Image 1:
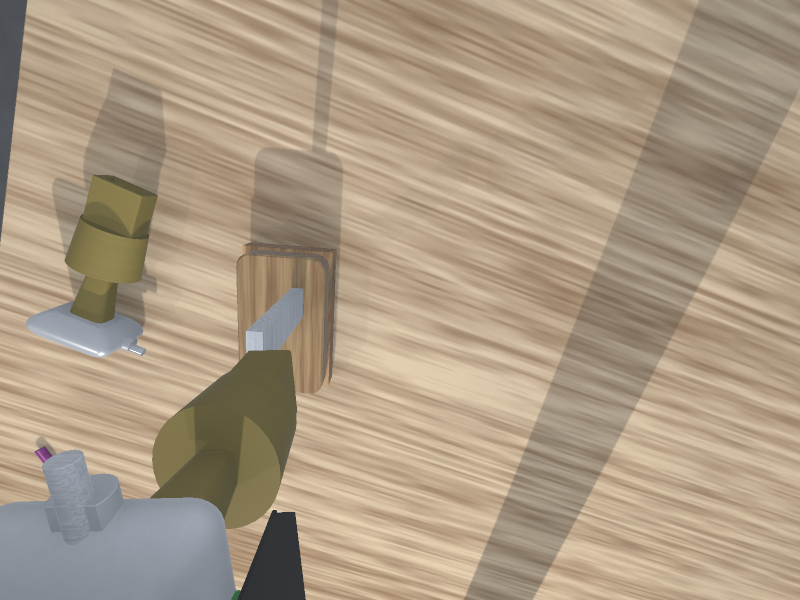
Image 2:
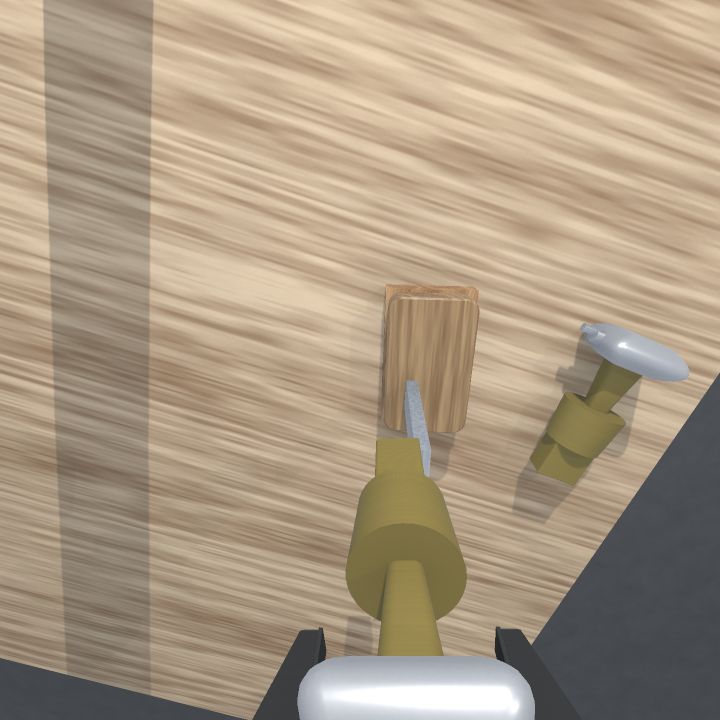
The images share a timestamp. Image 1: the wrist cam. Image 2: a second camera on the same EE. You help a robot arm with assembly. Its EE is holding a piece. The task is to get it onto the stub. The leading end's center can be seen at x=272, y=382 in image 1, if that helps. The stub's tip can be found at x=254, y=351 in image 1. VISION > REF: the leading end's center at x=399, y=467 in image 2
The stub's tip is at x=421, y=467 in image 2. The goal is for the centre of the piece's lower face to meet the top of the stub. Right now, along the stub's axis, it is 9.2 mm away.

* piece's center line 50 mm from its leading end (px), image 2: x=407, y=607
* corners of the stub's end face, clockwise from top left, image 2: x=415, y=450, x=431, y=450, x=428, y=484, x=412, y=483
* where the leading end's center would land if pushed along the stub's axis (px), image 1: x=280, y=370
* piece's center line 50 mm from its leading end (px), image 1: x=201, y=493
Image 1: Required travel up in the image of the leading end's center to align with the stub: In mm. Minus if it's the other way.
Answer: 6.9
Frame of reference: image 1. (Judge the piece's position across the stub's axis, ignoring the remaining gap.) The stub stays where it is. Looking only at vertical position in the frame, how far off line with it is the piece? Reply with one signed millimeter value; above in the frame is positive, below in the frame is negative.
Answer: -6.9 mm
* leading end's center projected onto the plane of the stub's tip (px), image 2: x=398, y=451
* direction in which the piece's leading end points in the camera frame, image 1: [-0.01, -0.27, 0.96]
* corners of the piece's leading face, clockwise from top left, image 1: x=247, y=350, x=291, y=349, x=297, y=413, x=255, y=414
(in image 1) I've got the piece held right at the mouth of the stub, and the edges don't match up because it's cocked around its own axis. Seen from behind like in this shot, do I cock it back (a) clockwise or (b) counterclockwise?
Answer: a
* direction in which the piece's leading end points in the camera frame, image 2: [0.05, -0.35, 0.93]
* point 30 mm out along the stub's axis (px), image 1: x=217, y=394
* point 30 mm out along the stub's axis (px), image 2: x=430, y=530
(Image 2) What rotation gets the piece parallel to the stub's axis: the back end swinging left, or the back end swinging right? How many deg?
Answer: 0.0°
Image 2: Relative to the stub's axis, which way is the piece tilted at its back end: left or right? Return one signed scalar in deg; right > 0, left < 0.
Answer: 0.0
